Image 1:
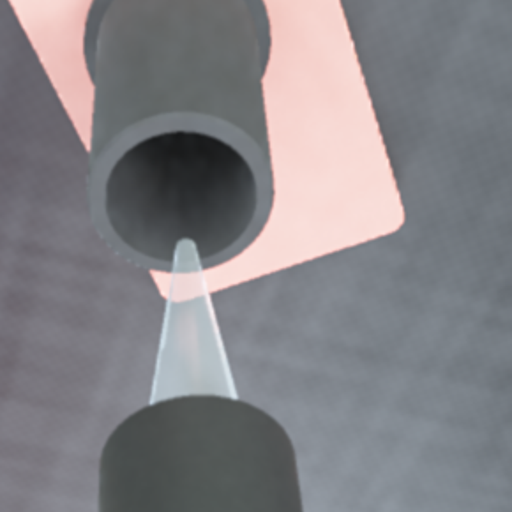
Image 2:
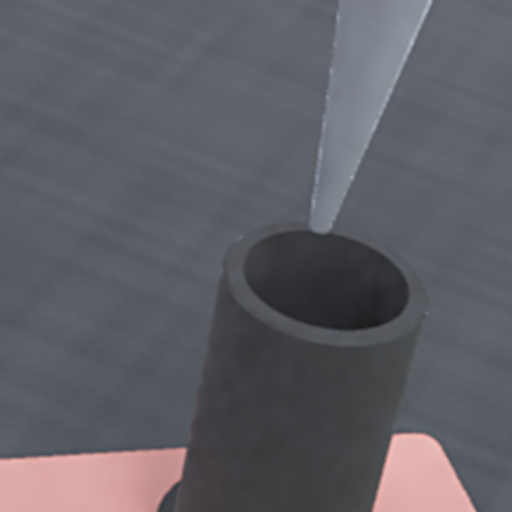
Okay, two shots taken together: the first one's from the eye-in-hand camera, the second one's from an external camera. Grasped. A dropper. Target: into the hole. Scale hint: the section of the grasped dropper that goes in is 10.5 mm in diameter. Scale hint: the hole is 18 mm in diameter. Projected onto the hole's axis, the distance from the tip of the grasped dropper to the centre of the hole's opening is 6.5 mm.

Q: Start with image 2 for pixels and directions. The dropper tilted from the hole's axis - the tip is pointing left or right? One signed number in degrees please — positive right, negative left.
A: -3
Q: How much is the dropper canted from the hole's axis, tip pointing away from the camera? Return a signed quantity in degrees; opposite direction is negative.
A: 1
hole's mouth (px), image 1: (180, 199)
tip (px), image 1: (185, 246)
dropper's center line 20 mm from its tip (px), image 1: (191, 356)
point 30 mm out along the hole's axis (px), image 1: (184, 371)
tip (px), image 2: (319, 227)
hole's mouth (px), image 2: (326, 279)
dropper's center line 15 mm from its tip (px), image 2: (354, 106)
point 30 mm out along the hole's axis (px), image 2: (384, 30)
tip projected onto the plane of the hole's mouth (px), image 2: (308, 278)
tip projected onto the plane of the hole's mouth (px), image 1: (184, 213)
